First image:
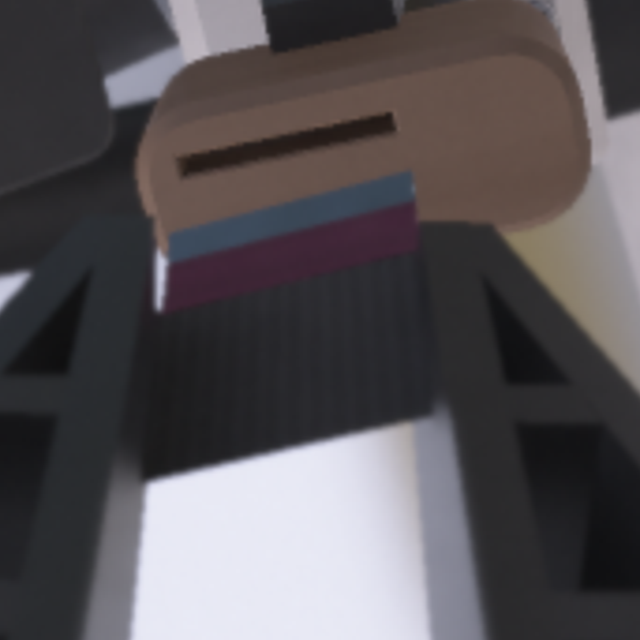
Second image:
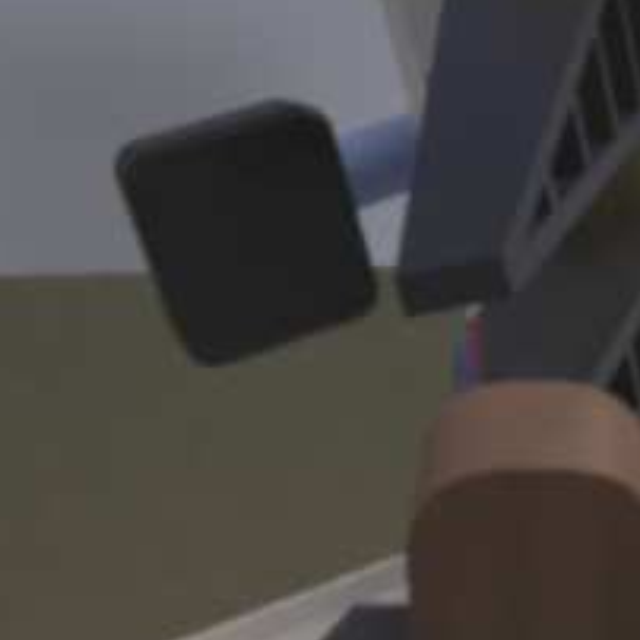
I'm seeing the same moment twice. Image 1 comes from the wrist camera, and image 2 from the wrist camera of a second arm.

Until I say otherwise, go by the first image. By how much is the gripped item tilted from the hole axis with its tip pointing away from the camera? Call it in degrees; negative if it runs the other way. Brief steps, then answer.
If it were straight, the gripped item would be seen about 20° from end-on
It's seen about 30° from end-on
Its tail end leans 30 - 20 = 10° away from the camera, so its tip points toward the camera
So: -10
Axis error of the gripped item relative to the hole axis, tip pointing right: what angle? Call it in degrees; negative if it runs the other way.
-4
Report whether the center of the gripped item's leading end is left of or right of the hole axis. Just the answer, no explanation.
right
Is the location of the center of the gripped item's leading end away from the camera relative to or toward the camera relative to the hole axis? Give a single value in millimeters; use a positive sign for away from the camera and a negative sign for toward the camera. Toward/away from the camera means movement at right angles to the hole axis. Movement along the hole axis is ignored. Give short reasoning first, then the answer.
The first image: tip at (289, 204), hole at (286, 145)
The second image: tip at (454, 430), hole at (488, 536)
Let g be the gap along the axis, d the offset away from the first image's camera, and s the offset to the right in the first image
s ≈ 0.9 mm
In the first image it looks 3.9 mm out along the axis: 0.31 g + 0.95 d - 0.01 s = 3.9
In the second image it looks 9.9 mm out along the axis: 0.47 g + 0.36 d - 0.81 s = 9.9
Solving: g = 25.9 mm, d = -4.4 mm
So: -4.4
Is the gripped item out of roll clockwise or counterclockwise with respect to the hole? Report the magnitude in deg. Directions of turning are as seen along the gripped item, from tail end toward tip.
counterclockwise, 3°
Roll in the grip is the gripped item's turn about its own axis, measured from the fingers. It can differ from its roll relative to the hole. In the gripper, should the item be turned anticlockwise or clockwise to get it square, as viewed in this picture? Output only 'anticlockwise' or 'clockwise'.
clockwise
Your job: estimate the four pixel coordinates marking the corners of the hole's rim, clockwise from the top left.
(177, 158), (392, 112), (396, 132), (182, 177)
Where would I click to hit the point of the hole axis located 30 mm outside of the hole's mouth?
(265, 284)
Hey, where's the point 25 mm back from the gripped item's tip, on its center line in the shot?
(288, 433)
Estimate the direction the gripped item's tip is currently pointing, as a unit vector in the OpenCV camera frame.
[0.02, -0.52, 0.85]
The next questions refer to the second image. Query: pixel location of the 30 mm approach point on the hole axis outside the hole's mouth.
(495, 390)
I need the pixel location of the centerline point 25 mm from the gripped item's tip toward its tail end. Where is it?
(506, 338)
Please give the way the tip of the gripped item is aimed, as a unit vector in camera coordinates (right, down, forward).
[-0.18, 0.52, -0.84]
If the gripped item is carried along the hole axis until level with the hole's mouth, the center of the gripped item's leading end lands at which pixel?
(440, 563)
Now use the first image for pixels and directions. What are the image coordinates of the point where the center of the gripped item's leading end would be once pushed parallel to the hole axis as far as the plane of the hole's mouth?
(303, 96)
